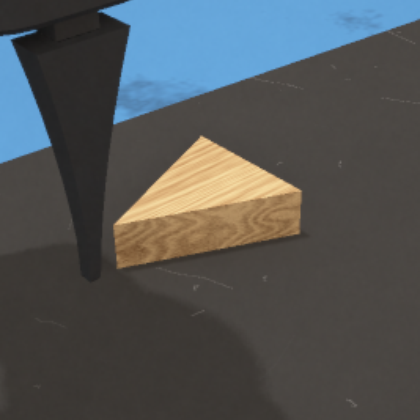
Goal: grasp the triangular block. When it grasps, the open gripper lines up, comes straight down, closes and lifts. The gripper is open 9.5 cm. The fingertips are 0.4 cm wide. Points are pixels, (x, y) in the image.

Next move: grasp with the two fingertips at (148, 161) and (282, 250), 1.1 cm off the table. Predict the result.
It's held firmly, and lifts cleanly.
